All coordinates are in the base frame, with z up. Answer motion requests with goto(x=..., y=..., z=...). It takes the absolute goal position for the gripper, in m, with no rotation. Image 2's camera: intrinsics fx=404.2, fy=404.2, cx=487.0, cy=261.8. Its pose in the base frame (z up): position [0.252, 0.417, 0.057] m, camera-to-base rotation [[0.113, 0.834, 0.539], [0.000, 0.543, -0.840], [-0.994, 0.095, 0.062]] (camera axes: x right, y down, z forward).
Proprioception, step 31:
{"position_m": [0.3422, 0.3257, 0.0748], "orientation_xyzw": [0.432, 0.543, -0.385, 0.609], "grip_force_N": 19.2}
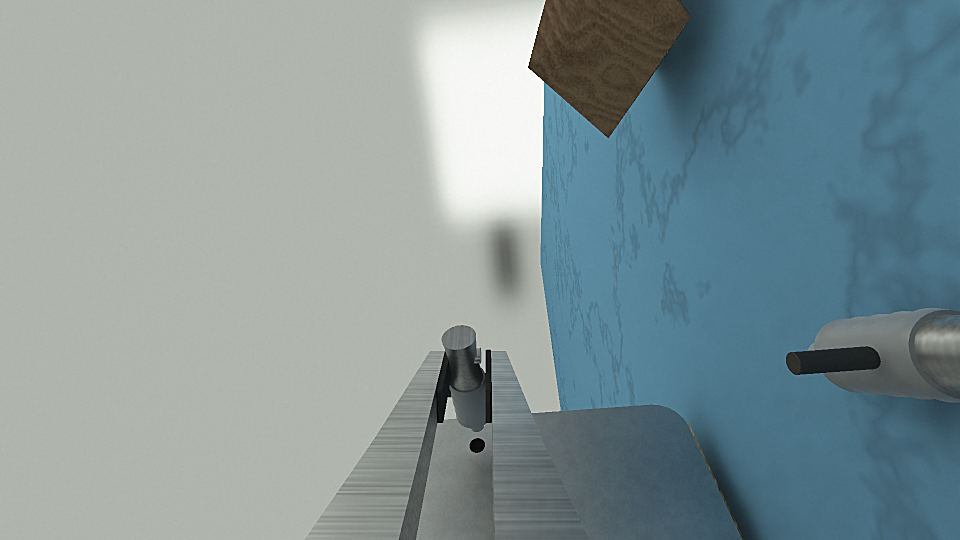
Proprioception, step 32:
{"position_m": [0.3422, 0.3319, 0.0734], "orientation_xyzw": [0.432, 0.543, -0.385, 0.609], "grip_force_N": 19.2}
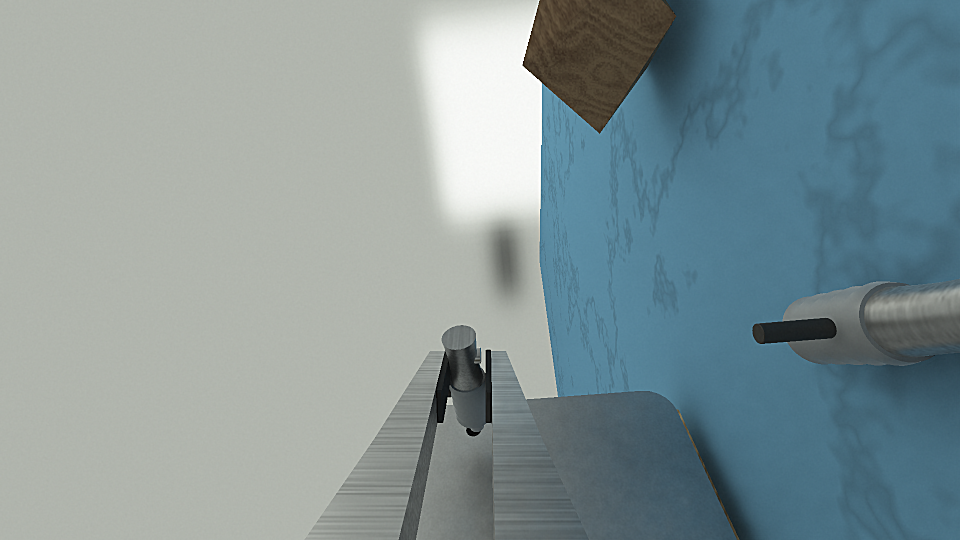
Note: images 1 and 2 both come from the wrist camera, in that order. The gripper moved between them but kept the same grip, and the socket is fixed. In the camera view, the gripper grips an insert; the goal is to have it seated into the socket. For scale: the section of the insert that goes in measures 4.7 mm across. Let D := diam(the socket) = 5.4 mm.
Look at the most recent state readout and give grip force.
19.2 N
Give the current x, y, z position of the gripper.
[0.3422, 0.3319, 0.0734]
